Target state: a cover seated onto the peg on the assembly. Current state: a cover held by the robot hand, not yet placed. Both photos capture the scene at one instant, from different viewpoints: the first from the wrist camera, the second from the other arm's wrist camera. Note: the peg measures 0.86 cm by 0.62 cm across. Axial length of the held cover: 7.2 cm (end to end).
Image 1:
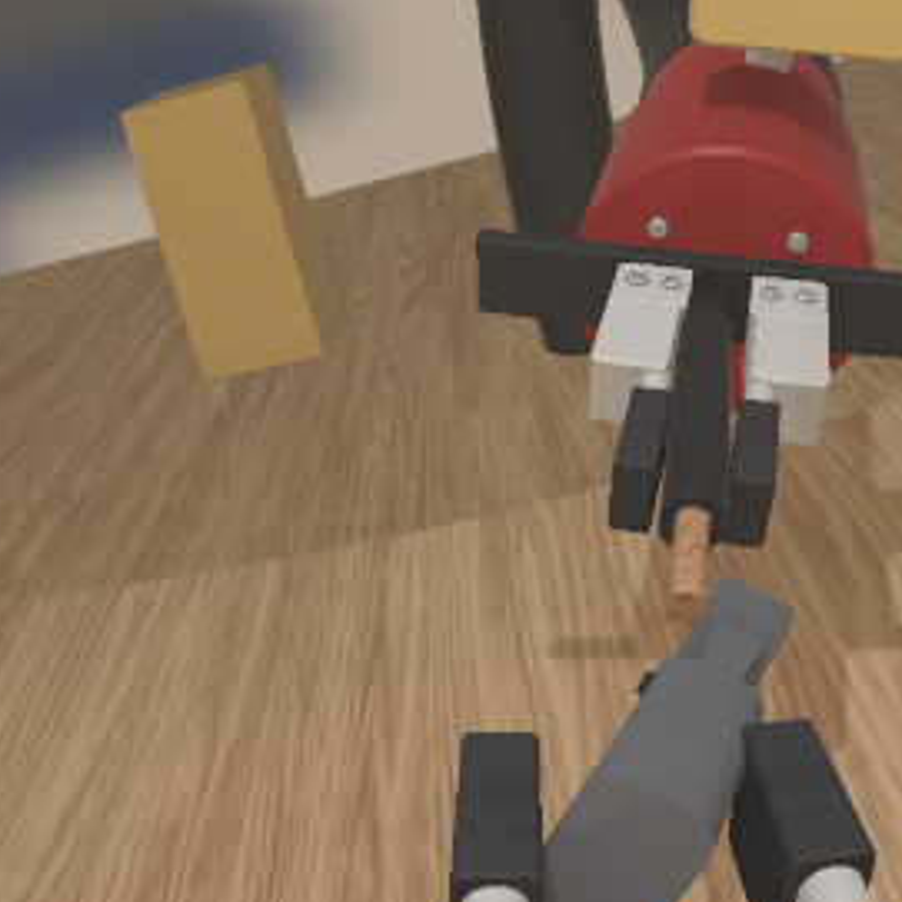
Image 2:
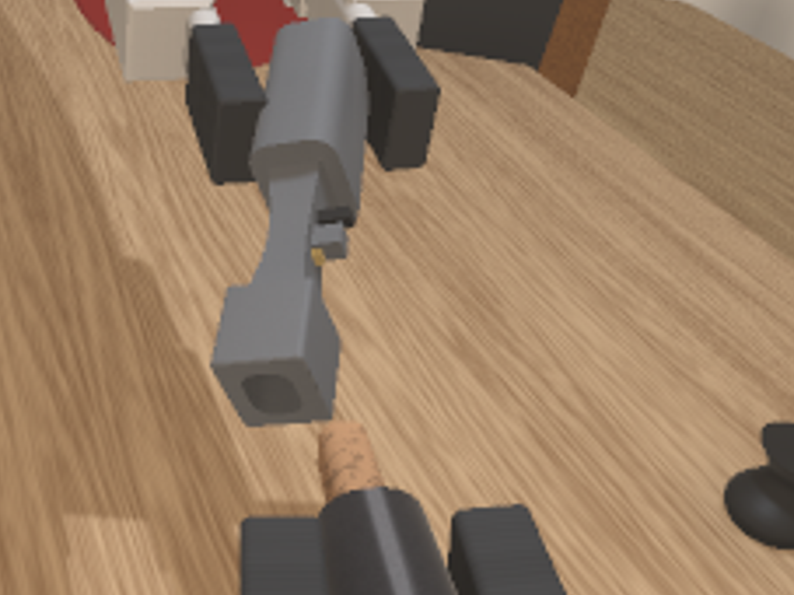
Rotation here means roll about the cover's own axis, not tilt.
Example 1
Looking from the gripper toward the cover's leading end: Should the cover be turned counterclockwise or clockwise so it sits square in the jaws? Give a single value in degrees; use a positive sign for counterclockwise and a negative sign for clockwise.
26

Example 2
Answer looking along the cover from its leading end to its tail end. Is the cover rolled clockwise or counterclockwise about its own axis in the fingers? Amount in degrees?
26° counterclockwise

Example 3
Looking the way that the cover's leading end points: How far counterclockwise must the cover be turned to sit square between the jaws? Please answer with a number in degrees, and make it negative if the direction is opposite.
26

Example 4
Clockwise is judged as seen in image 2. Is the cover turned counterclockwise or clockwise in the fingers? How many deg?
26° counterclockwise

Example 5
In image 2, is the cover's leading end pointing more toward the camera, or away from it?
toward
